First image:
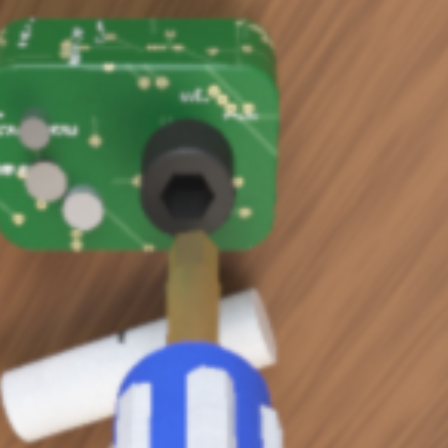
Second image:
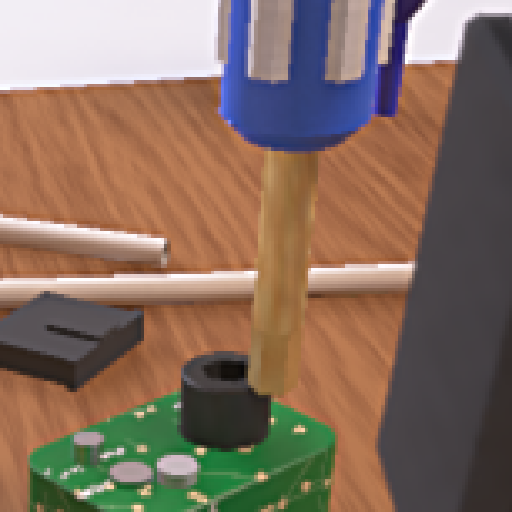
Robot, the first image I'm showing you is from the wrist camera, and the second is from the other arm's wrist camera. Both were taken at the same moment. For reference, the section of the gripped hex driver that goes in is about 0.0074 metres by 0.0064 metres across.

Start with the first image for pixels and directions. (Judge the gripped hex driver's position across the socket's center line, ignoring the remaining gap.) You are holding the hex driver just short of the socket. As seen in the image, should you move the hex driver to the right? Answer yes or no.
No

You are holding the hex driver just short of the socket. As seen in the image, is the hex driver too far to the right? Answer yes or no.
Yes

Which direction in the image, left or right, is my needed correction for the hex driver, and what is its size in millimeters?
Left, 0.9 mm

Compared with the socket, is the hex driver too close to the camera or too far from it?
Too far

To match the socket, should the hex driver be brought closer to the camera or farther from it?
Closer

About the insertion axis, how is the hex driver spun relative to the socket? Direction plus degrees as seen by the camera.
CCW 10°

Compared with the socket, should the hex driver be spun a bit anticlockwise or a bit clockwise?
clockwise
